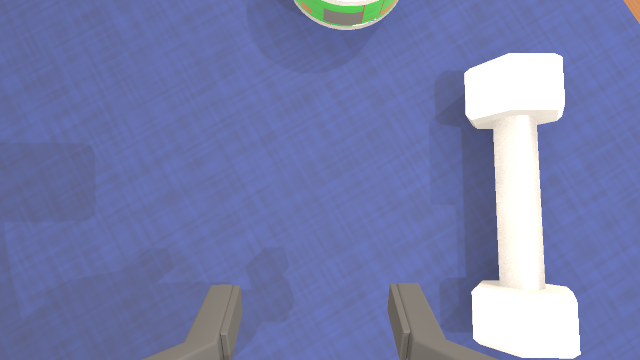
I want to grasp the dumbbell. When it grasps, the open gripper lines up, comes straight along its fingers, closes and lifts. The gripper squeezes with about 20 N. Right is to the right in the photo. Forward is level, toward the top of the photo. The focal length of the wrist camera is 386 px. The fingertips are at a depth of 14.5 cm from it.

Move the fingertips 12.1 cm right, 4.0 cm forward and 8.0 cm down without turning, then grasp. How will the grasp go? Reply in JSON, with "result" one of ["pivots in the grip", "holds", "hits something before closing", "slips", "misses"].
{"result": "holds"}

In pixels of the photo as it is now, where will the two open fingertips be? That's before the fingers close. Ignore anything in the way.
(472, 202) and (564, 202)

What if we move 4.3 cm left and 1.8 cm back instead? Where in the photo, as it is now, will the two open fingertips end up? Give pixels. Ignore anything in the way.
(124, 349) and (274, 347)

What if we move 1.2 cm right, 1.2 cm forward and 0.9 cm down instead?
(276, 262) and (412, 260)
